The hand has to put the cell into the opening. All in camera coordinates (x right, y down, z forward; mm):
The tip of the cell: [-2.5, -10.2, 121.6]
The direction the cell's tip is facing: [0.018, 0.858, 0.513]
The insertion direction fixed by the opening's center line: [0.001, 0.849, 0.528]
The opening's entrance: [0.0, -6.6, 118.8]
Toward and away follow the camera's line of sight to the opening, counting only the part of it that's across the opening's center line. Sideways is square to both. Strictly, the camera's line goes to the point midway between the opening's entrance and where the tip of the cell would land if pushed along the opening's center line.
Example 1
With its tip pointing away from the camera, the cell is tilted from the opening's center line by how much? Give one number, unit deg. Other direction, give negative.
-1
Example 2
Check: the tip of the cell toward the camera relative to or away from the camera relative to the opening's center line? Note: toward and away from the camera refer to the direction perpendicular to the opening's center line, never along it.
away
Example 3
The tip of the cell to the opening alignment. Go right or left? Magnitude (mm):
right, 2.5 mm
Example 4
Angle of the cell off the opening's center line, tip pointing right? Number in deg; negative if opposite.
1
